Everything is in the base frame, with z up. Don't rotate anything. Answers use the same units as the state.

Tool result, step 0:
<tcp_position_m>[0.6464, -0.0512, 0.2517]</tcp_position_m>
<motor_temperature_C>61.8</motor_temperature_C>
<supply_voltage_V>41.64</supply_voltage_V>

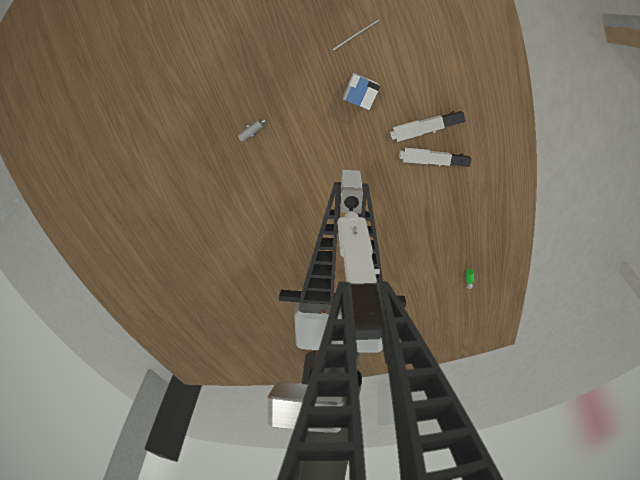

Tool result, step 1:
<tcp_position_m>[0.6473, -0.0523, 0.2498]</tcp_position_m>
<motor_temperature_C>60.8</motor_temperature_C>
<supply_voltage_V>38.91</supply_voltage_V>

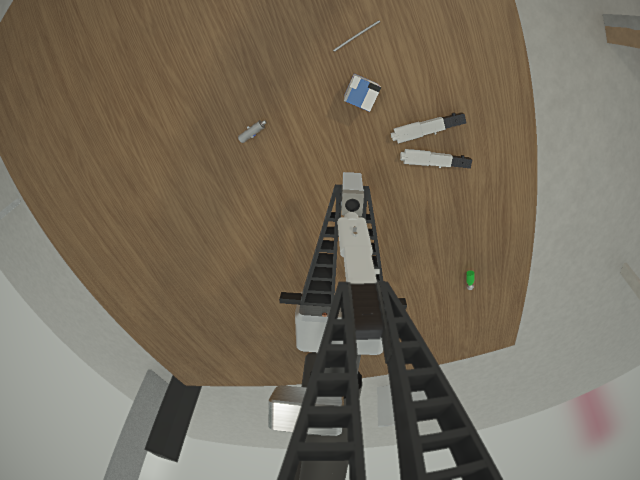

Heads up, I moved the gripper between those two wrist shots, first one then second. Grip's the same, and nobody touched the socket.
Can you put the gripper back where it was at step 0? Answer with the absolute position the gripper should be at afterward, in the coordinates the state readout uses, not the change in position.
[0.6464, -0.0512, 0.2517]
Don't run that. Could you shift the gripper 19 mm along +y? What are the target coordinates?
[0.6473, -0.0333, 0.2498]
